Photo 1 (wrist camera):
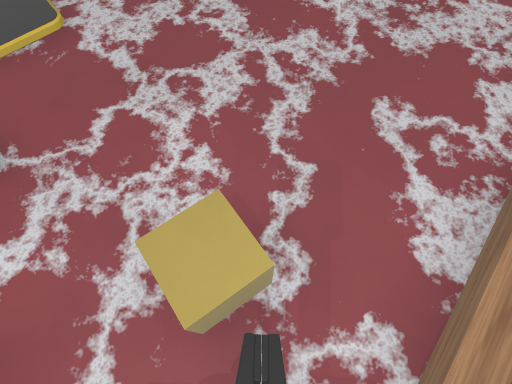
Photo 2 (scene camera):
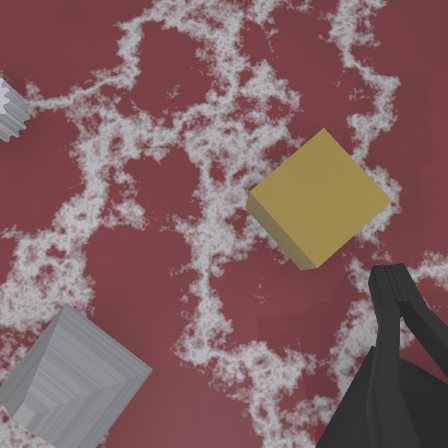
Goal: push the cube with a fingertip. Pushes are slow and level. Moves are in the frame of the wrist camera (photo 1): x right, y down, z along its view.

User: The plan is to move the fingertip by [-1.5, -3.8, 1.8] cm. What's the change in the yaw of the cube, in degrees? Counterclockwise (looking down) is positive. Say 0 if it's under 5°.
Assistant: 27
